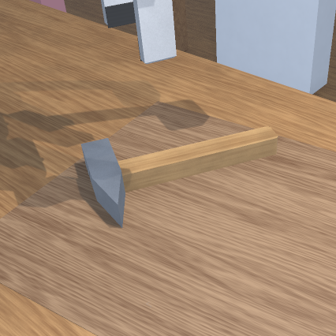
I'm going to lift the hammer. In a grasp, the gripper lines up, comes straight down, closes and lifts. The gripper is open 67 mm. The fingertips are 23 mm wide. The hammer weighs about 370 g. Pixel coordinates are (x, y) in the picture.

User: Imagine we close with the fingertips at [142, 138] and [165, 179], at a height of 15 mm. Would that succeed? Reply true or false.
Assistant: true
